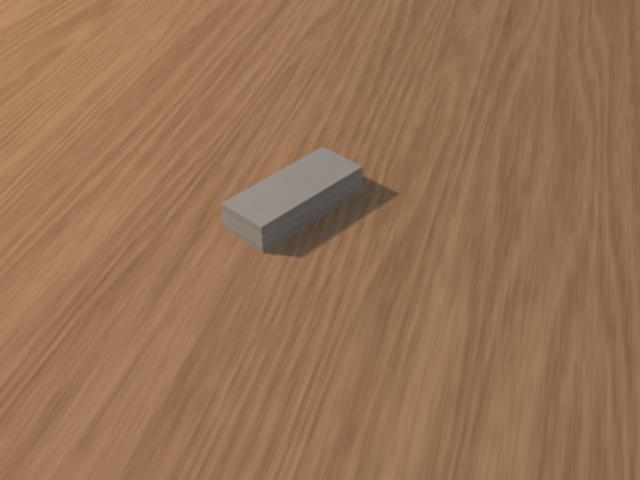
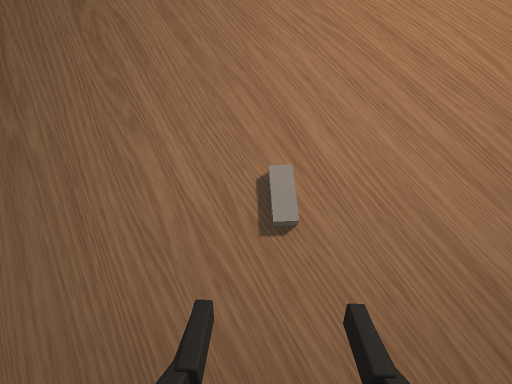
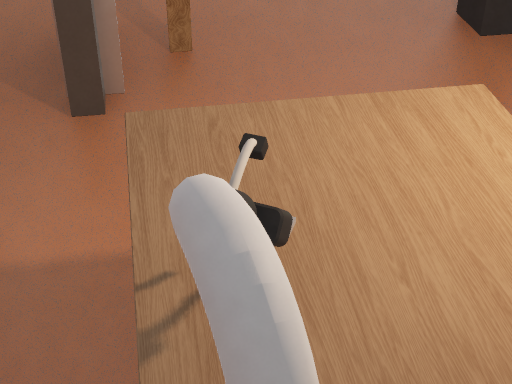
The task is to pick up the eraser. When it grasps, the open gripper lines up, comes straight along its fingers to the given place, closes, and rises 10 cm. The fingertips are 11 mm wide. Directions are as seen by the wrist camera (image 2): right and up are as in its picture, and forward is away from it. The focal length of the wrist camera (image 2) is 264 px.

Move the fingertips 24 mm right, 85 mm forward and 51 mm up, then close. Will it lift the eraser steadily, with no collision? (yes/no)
no

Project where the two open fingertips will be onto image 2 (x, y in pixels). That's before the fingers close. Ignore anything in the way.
(261, 195) and (338, 197)

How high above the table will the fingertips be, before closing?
23 mm
